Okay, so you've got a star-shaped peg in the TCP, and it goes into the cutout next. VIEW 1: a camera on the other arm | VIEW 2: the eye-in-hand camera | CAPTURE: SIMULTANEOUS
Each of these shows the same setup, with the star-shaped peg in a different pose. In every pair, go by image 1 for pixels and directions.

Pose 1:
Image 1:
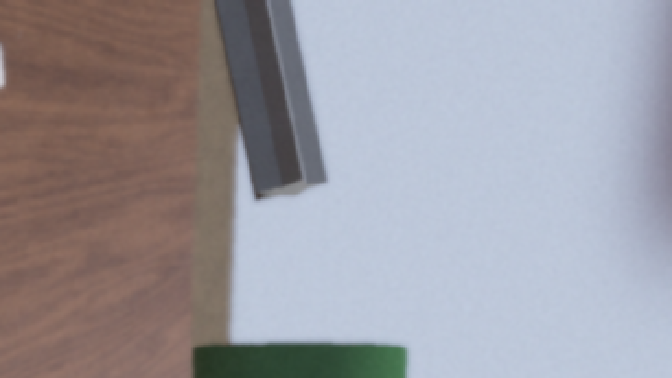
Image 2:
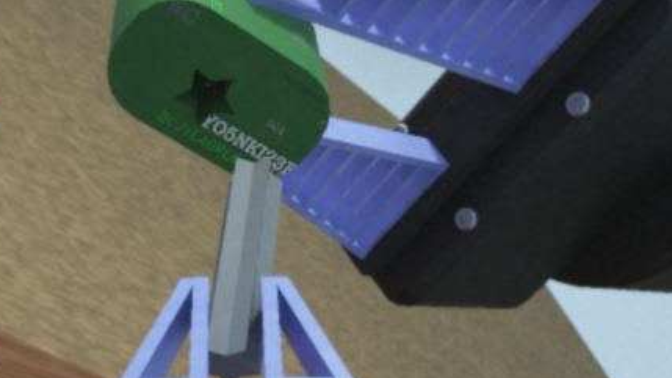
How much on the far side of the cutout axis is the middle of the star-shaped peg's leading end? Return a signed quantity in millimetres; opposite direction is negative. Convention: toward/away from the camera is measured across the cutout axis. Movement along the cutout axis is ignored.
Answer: -7.9
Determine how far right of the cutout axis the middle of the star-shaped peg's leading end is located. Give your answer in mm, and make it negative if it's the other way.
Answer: +0.2

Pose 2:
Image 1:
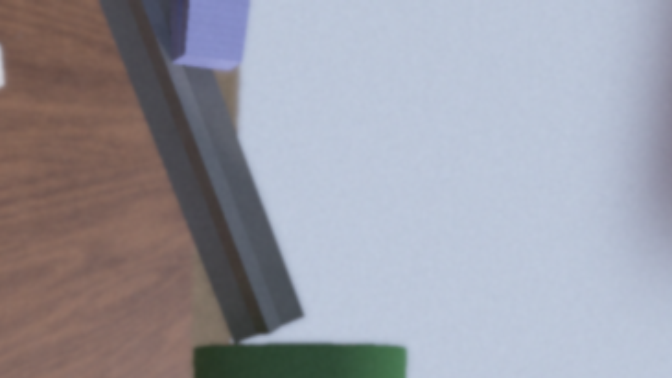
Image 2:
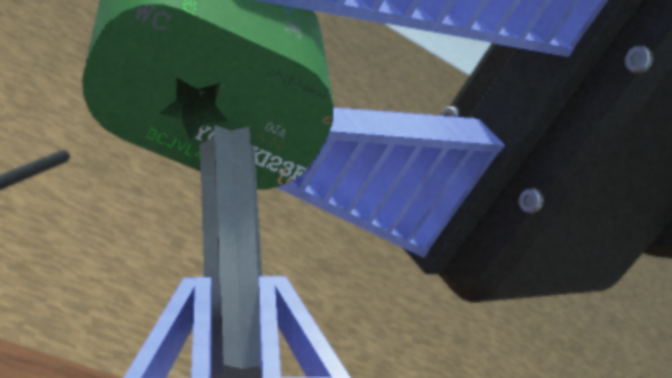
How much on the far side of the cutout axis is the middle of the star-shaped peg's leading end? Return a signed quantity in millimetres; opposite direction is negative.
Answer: -5.8
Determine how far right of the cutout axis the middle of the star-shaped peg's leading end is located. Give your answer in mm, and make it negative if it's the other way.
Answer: -1.7
